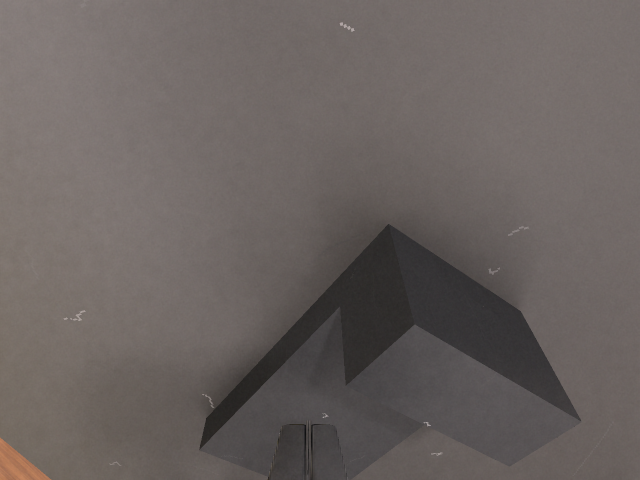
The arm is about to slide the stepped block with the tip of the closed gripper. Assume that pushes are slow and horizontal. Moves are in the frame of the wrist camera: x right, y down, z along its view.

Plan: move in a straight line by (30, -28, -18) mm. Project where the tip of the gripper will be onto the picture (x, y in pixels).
(429, 354)

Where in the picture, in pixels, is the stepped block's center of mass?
(378, 377)

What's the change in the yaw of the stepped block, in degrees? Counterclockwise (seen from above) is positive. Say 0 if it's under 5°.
-13

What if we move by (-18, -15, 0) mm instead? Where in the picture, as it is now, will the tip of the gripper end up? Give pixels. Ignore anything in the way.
(245, 387)

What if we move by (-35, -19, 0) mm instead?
(183, 373)

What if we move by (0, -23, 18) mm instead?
(309, 341)

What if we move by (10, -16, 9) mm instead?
(343, 373)
